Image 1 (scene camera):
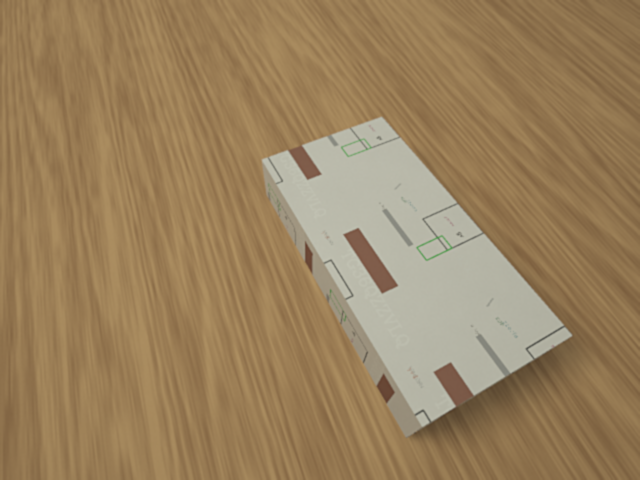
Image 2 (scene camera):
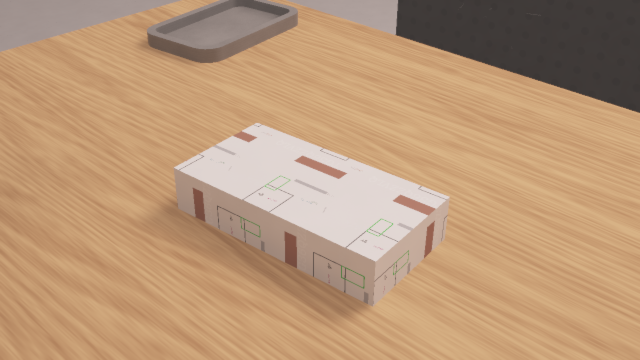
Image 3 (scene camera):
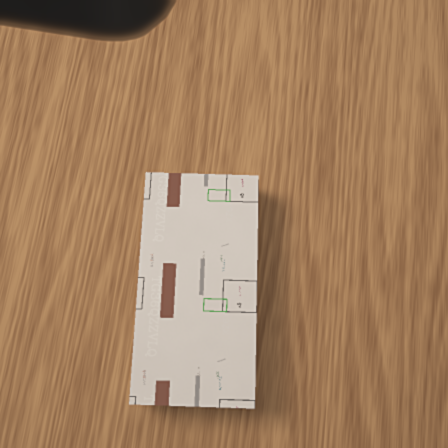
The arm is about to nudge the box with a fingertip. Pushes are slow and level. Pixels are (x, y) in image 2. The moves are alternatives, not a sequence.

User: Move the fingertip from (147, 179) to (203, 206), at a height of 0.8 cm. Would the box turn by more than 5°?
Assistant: Yes

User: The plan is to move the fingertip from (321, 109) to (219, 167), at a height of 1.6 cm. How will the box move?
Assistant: It slides, and turns counterclockwise by about 30° (seen from above).

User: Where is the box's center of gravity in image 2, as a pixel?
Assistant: (307, 203)

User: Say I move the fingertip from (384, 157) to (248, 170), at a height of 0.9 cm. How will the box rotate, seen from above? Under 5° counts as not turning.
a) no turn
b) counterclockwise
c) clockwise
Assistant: b

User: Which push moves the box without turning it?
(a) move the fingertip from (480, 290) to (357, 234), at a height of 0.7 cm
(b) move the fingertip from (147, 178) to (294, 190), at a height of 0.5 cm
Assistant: (a)

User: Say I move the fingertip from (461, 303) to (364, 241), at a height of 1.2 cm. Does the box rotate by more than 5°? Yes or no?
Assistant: No
